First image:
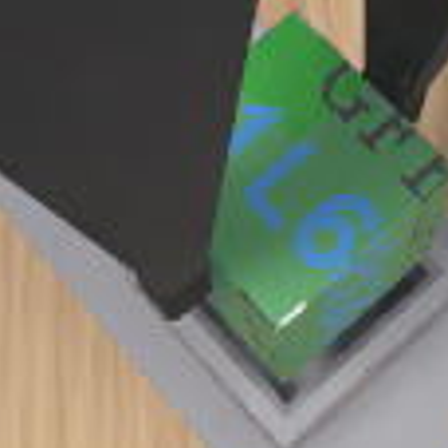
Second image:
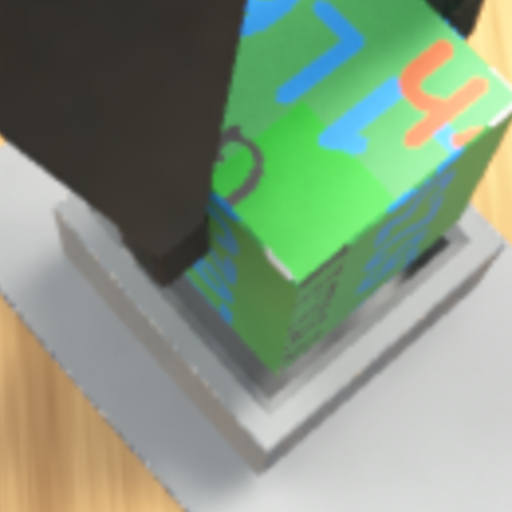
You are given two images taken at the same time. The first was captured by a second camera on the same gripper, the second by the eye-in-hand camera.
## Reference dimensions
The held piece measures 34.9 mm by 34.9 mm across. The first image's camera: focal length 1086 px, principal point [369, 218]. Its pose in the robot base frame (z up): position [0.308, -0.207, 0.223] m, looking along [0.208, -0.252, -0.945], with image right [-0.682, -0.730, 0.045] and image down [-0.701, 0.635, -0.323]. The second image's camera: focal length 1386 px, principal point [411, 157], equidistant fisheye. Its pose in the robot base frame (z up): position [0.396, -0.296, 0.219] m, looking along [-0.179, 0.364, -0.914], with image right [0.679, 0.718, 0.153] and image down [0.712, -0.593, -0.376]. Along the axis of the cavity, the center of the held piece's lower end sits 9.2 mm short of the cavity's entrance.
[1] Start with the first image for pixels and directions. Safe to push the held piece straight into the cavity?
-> Yes. It's lined up and straight, so guide it straight in.
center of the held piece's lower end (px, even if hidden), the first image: [291, 247]
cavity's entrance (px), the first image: [294, 264]
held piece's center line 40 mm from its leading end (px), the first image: [286, 165]
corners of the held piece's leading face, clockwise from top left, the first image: [157, 241], [299, 123], [425, 253], [283, 381]
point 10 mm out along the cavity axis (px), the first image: [293, 248]
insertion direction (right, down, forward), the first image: [-0.04, 0.32, 0.95]
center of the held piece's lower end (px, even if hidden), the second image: [286, 207]
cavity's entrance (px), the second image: [280, 225]
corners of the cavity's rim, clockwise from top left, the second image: [106, 210], [291, 67], [453, 239], [270, 397]
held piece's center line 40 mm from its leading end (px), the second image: [310, 85]
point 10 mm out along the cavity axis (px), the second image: [285, 201]
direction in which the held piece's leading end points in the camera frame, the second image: [-0.15, 0.38, 0.91]
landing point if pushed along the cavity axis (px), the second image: [282, 228]
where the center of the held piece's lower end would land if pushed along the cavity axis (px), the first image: [293, 262]

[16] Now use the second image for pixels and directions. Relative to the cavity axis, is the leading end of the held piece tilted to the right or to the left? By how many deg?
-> 0°
